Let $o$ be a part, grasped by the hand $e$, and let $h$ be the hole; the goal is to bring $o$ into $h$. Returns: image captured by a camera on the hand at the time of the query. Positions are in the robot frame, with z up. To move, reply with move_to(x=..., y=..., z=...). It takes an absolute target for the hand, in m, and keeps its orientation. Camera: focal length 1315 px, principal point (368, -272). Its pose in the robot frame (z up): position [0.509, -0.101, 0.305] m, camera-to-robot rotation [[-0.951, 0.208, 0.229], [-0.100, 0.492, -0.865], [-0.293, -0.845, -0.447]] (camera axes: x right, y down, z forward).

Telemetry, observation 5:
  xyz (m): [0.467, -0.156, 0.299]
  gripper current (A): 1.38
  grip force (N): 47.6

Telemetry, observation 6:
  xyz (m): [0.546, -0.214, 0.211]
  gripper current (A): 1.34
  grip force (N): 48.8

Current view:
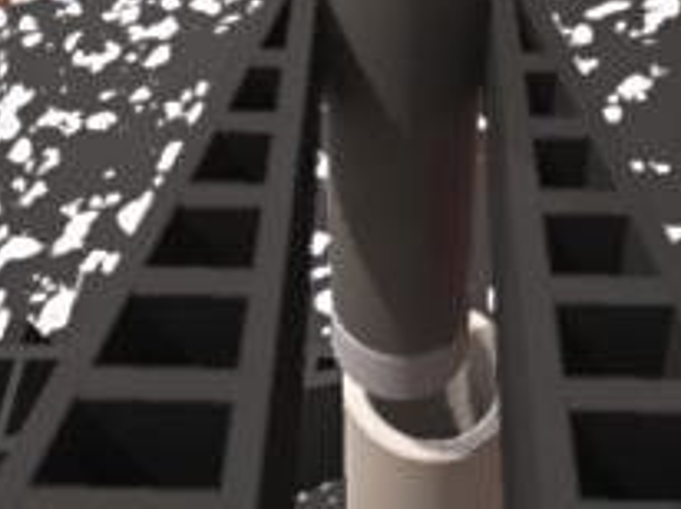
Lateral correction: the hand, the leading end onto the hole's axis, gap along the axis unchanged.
move_to(x=0.542, y=-0.218, z=0.210)
